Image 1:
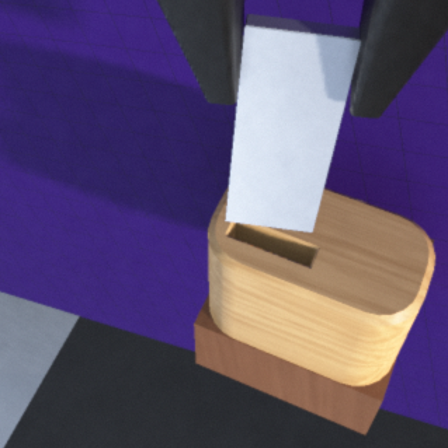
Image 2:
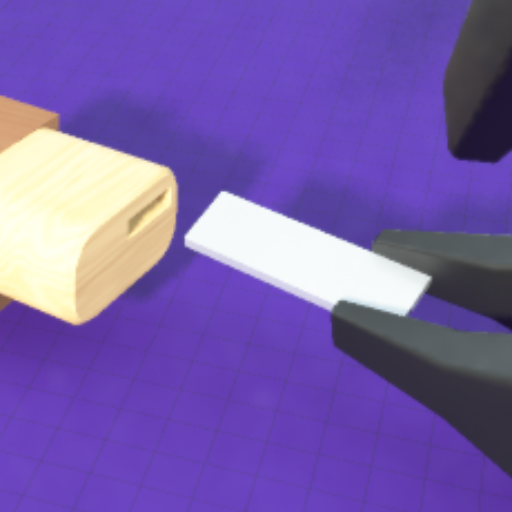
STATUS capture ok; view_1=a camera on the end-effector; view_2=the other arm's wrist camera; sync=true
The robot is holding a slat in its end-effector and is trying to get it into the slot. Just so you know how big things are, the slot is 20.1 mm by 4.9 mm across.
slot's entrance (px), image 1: (272, 241)
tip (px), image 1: (269, 221)
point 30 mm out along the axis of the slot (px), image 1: (280, 168)
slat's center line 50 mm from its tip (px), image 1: (299, 52)
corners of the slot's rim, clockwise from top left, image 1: (235, 217), (317, 248), (309, 266), (227, 234)
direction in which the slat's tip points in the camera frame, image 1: [-0.05, 0.63, 0.78]
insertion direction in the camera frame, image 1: [-0.01, 0.58, 0.81]
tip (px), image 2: (203, 217)
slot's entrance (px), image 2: (149, 212)
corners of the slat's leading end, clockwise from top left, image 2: (222, 190), (222, 198), (184, 245), (183, 237)
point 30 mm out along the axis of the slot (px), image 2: (253, 249)
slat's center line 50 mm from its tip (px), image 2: (389, 297)
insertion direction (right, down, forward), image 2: [-0.80, -0.29, 0.53]
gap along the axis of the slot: 16 mm
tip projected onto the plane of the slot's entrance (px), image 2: (150, 199)
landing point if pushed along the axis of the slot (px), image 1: (265, 255)
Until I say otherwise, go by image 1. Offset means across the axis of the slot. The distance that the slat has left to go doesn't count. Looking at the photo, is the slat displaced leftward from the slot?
Yes
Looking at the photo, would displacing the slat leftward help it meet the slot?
No
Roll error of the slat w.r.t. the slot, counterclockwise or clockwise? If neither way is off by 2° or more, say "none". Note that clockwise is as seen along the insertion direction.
counterclockwise
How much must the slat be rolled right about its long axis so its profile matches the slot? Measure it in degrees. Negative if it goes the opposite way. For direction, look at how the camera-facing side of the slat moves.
-16.3
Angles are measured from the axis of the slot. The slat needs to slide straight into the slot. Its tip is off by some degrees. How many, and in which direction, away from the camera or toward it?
3.5 degrees, toward the camera.
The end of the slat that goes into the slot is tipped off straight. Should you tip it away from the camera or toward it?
away
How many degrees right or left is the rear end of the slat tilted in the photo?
2.2° right.
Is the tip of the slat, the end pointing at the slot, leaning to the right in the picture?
No
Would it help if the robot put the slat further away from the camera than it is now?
Yes
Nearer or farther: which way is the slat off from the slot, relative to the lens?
Nearer
